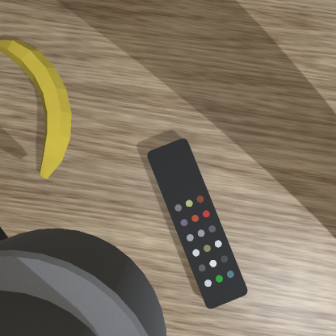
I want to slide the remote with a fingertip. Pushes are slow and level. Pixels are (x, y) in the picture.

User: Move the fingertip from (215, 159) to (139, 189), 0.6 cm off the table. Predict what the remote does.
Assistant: It slides, and turns counterclockwise by about 40° (seen from above).
